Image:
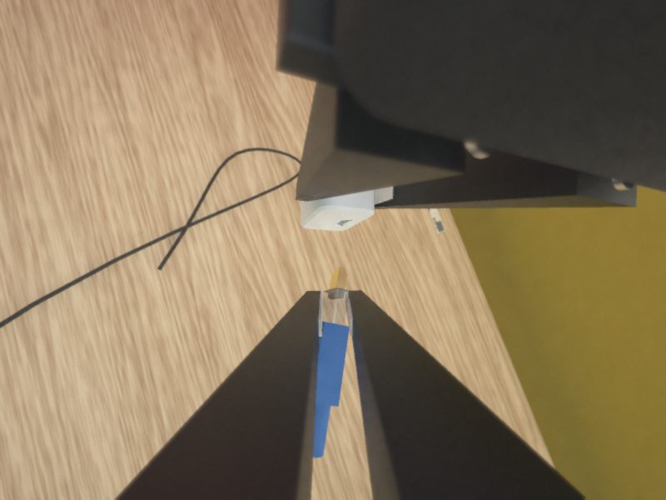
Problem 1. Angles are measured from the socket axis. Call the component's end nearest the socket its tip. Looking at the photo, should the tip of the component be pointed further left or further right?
It should be pointed further left.
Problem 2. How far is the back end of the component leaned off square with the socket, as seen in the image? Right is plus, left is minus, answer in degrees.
-10°
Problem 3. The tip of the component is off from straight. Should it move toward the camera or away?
toward
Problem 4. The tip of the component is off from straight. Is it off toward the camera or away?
away
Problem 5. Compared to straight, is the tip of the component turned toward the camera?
No
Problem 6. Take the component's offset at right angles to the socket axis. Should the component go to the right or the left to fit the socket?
It should go to the right.
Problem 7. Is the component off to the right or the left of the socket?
It's off to the left.
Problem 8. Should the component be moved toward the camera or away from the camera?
away from the camera
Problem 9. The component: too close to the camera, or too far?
Too close
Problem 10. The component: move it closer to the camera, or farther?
Farther
